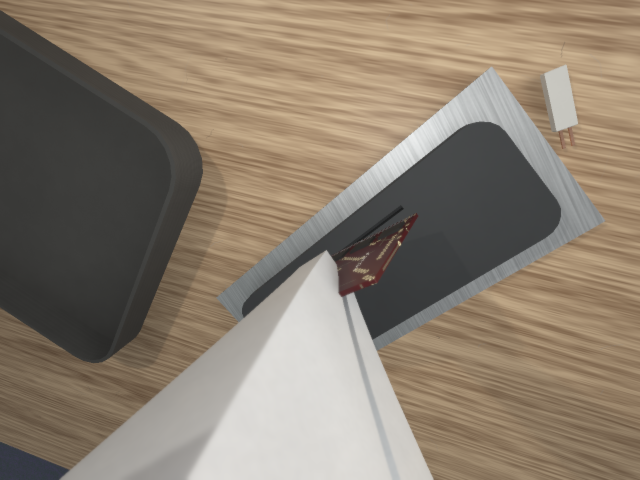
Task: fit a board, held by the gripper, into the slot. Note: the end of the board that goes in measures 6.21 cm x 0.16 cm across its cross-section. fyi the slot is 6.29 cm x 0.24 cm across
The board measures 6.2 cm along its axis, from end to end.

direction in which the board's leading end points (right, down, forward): [0.43, -0.35, 0.83]
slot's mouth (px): (351, 244)
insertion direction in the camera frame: [0.22, -0.31, 0.93]
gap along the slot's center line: 1.01 cm

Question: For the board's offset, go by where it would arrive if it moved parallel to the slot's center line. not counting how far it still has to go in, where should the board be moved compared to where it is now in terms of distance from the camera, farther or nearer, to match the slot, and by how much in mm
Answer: farther, 5.5 mm

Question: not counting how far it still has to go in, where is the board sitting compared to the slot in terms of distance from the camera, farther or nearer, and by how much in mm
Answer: nearer, 5.5 mm
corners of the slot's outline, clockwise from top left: (306, 275), (400, 205), (403, 209), (309, 279)

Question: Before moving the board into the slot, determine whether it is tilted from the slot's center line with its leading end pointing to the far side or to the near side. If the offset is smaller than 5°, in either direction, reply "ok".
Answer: near side
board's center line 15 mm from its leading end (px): (347, 255)
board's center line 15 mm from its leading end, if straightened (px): (354, 254)

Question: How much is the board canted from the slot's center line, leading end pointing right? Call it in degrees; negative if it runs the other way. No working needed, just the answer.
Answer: 11
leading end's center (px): (358, 243)

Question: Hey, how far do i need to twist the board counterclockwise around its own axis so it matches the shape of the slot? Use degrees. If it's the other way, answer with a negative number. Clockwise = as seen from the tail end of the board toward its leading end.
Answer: 7

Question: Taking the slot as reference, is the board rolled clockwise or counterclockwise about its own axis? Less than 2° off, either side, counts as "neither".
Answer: clockwise
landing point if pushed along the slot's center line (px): (360, 237)
